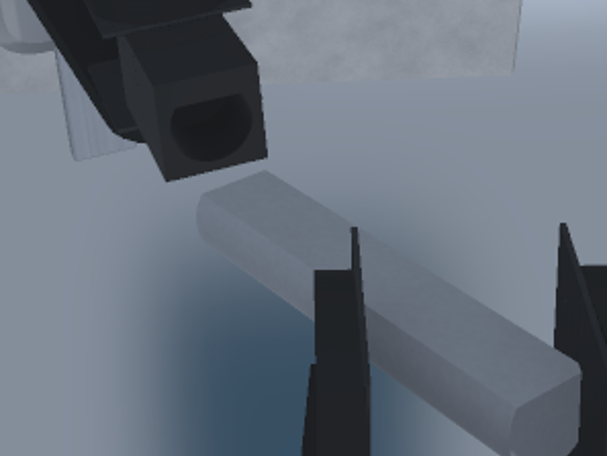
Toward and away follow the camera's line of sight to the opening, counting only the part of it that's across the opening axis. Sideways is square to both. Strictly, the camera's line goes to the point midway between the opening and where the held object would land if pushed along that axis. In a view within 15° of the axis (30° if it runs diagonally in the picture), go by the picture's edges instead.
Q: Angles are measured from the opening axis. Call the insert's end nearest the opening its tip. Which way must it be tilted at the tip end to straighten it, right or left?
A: right

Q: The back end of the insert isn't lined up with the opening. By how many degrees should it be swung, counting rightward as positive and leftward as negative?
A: -17.4°

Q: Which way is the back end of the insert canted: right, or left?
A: It's canted right.

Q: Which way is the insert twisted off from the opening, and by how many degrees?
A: Clockwise, 3.7°

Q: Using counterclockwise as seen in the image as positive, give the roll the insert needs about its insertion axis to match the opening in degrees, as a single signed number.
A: 3.7

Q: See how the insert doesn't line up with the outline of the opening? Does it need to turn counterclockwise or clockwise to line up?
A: counterclockwise

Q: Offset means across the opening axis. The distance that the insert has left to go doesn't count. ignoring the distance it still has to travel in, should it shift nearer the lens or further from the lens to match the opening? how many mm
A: further from the lens, 5.0 mm

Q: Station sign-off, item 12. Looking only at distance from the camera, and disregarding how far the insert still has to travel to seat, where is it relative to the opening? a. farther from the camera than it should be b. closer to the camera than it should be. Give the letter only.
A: b

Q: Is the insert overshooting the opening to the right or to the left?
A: left

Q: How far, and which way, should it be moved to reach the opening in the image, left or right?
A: 2.5 mm right

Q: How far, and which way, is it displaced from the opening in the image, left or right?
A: 2.5 mm left
